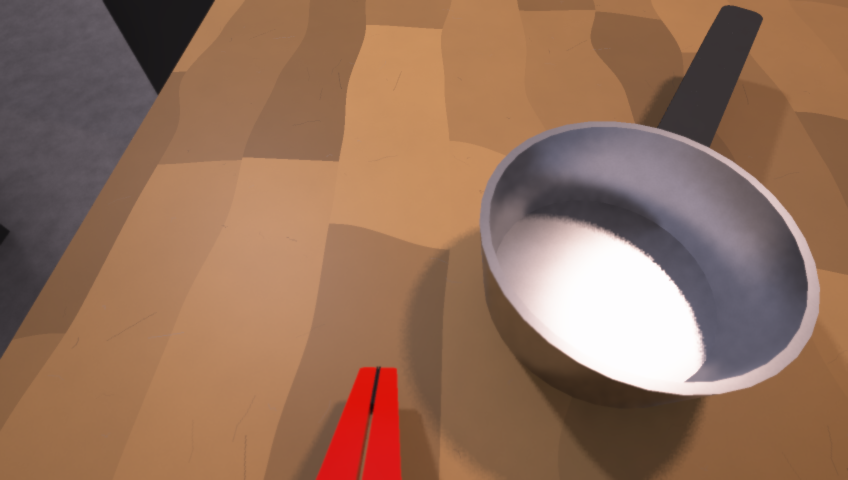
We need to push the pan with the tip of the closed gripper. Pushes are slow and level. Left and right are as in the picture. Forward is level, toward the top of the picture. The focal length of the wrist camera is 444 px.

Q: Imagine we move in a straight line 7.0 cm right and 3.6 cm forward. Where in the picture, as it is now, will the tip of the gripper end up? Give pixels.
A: (554, 283)

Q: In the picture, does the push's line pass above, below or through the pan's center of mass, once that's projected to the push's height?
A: Through it

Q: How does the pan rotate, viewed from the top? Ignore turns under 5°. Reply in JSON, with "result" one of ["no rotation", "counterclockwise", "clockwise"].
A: {"result": "no rotation"}

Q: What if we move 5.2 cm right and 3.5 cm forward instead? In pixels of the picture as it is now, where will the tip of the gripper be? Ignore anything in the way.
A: (512, 285)
